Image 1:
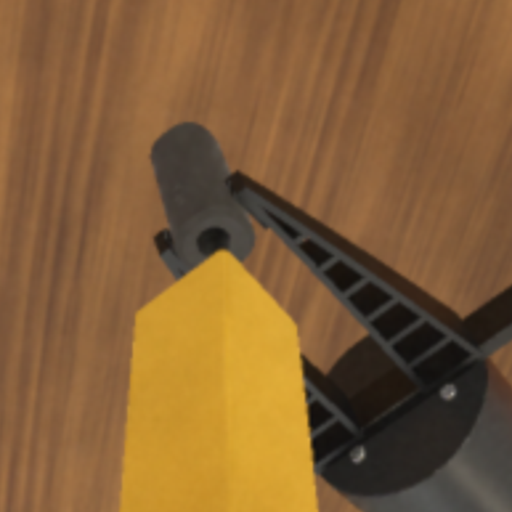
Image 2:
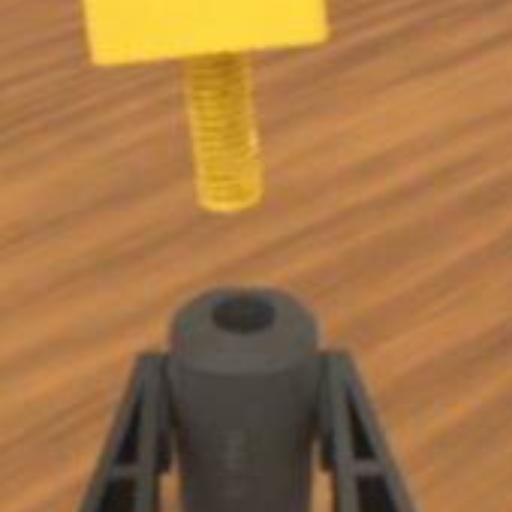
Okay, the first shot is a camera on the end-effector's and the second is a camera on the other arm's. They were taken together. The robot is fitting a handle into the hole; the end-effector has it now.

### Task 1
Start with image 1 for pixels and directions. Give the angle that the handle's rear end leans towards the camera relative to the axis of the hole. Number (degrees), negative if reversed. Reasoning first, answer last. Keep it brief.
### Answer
Tip at [215, 273]
50 mm back along its center line: [217, 393]
If it were straight, that would be at [254, 399]
The difference has a component of 15.1 px closer to the camera
At about 4.06 px/mm, that's 15.1 / 4.06 = 3.7 mm
Its rear end leans asin(3.7 / 50) = 4° that way, so its tip points farther from the camera
Answer: 4
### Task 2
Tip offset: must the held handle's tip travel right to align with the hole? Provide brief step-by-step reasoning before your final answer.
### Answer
Tip at [215, 273], hole at [213, 242]
Gap along the axis ≈ 16.1 mm
Pushed straight in, it lands at [205, 241]
Its miss has a component of 8.0 px left
Scale that way ≈ 4.12 px/mm
Offset = 8.0 / 4.12 = 1.9 mm
Answer: yes
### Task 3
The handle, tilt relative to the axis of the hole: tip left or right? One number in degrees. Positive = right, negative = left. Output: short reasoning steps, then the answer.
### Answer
Tip at [215, 273]
50 mm back along its center line: [217, 393]
If it were straight, that would be at [254, 399]
The difference has a component of 33.4 px left
At about 5.14 px/mm, that's 33.4 / 5.14 = 6.5 mm
Its rear end leans asin(6.5 / 50) = 7° that way, so its tip points right
Answer: 7
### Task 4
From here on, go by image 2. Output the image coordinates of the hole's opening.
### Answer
[243, 314]
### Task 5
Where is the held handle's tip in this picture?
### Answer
[231, 199]
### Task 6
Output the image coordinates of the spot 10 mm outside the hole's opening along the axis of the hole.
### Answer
[243, 248]
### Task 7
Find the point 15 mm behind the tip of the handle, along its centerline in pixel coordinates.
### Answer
[217, 83]
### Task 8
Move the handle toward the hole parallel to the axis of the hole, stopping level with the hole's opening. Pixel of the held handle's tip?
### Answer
[233, 306]
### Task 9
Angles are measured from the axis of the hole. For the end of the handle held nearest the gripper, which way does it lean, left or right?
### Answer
left
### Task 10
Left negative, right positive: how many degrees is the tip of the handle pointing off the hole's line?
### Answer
5°
